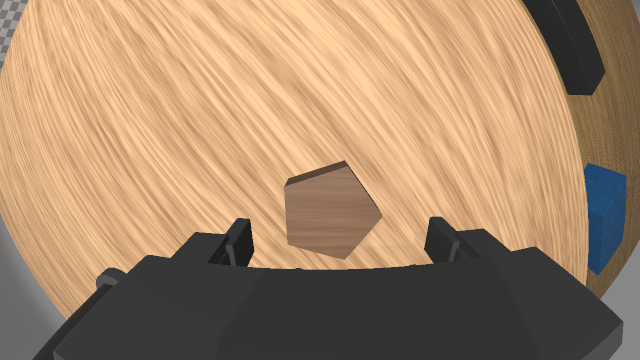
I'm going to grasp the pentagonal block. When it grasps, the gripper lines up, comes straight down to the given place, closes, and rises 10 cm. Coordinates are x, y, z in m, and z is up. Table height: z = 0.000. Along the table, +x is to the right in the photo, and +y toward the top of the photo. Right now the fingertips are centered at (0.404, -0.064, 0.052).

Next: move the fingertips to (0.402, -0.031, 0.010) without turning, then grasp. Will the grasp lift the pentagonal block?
No.

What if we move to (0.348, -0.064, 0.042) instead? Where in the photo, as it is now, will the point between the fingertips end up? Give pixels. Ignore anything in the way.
(244, 226)

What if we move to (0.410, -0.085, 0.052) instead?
(350, 269)

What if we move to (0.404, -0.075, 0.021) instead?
(337, 229)

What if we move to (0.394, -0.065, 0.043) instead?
(321, 231)
